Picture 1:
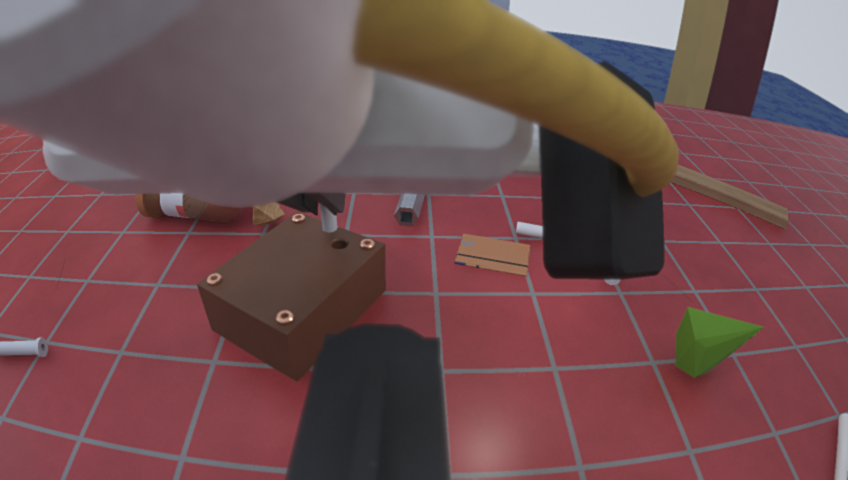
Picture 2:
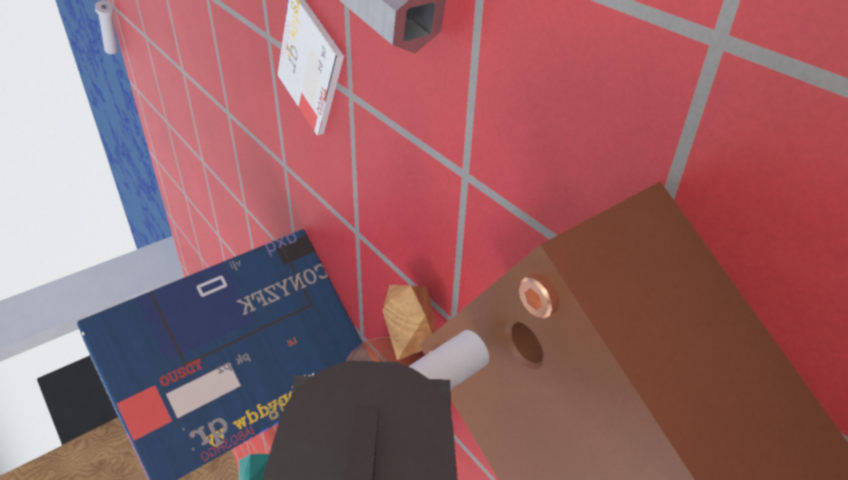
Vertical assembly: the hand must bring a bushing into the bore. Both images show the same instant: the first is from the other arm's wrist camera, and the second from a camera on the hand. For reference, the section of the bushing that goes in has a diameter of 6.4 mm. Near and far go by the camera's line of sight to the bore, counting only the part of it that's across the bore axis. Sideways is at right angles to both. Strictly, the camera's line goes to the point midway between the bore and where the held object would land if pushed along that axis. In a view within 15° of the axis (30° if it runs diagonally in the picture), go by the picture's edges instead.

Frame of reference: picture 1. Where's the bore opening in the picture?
(339, 243)

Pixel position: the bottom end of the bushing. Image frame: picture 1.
(329, 227)

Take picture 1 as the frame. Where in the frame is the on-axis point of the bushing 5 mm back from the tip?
(328, 218)

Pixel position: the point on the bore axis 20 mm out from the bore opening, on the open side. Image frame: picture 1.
(336, 202)

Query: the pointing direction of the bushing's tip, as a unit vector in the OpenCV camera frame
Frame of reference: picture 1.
[-0.02, 0.79, 0.62]

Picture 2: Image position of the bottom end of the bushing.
(475, 347)

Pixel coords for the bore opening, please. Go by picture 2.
(523, 344)

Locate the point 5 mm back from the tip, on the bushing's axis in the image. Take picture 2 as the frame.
(451, 363)

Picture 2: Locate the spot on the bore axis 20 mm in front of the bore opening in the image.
(418, 410)

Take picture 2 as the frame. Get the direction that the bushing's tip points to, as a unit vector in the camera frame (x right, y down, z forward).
[0.77, -0.40, 0.50]

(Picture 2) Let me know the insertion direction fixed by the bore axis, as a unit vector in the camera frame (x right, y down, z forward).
[0.79, -0.37, 0.48]

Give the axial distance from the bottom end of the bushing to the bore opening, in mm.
3 mm

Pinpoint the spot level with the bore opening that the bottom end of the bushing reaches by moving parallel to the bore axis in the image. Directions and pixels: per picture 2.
(490, 338)

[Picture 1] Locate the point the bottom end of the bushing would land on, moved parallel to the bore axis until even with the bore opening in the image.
(330, 234)

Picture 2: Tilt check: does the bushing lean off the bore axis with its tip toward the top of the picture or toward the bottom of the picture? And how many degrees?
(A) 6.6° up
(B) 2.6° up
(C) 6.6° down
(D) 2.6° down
B

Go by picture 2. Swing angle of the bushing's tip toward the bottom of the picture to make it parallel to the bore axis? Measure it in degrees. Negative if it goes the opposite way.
2.6

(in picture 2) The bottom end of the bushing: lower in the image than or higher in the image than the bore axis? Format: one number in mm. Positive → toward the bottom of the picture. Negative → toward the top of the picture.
-3

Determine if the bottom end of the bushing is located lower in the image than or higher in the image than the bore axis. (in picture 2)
higher

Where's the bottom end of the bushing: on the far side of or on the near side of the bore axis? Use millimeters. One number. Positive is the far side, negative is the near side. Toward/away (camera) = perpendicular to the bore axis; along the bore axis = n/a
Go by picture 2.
8

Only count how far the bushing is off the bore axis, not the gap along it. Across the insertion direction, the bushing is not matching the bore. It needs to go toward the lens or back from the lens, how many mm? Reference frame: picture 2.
Toward the lens, 8 mm.

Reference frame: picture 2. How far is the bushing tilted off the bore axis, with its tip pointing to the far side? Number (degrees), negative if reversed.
0.8

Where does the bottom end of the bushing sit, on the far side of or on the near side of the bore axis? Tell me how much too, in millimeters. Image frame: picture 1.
far side, 8 mm

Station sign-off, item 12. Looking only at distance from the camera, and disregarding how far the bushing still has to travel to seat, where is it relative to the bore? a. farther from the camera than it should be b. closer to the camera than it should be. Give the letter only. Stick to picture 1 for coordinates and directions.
a
